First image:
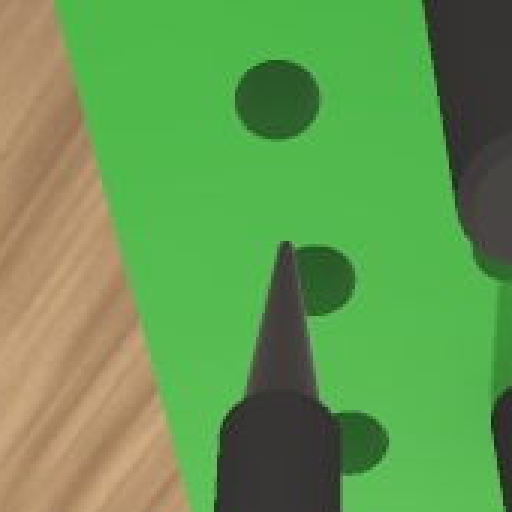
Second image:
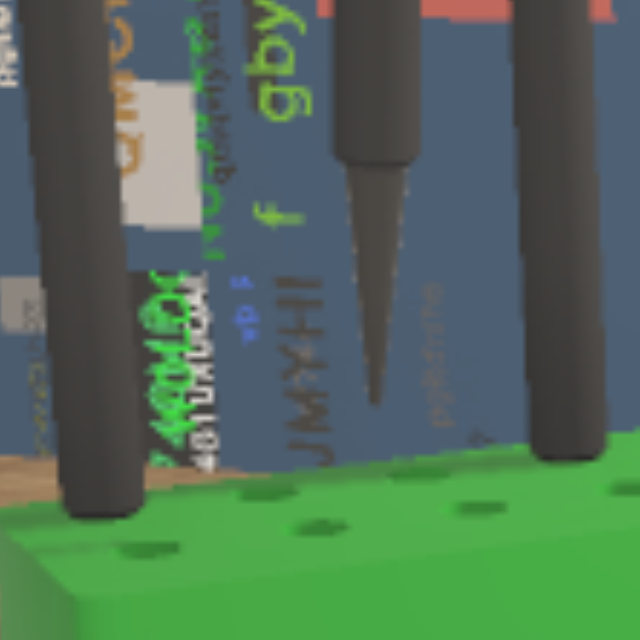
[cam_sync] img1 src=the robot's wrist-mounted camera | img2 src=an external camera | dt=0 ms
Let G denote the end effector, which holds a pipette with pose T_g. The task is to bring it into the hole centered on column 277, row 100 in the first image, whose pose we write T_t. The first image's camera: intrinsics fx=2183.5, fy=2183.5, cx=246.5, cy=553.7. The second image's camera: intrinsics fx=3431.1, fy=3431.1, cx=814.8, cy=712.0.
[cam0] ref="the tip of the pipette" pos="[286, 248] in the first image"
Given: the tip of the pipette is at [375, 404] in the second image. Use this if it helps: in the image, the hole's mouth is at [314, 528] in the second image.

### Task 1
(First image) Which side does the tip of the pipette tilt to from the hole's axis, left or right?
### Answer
Right

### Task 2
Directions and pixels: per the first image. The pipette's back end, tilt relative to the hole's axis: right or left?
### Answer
Left

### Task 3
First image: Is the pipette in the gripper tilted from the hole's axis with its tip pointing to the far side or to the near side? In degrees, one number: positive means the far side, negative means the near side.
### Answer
-3

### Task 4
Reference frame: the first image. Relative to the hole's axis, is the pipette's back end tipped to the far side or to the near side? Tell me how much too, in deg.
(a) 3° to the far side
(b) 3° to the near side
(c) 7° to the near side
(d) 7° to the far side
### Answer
a

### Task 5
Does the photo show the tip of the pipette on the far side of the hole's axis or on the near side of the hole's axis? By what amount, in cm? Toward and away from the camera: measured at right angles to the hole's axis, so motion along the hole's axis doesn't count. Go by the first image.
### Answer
Far side, 0.75 cm

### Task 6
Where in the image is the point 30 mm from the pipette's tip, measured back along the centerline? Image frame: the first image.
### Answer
[279, 461]

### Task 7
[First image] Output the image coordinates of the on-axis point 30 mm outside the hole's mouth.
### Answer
[281, 267]

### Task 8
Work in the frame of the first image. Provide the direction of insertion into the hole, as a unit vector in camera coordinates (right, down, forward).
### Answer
[0.00, -0.60, 0.80]

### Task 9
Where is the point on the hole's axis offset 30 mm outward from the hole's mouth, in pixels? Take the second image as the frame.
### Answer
[296, 256]

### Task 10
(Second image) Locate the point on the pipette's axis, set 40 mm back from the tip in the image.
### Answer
[376, 33]

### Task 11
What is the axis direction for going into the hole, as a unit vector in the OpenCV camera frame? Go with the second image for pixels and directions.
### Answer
[0.02, 0.95, 0.30]

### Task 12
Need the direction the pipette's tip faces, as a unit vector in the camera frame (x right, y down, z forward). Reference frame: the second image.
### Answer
[-0.04, 0.95, 0.31]

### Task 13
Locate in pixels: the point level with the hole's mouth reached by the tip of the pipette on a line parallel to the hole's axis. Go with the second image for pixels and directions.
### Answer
[382, 522]

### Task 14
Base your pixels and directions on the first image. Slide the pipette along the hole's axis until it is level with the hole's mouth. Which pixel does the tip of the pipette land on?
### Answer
[284, 177]
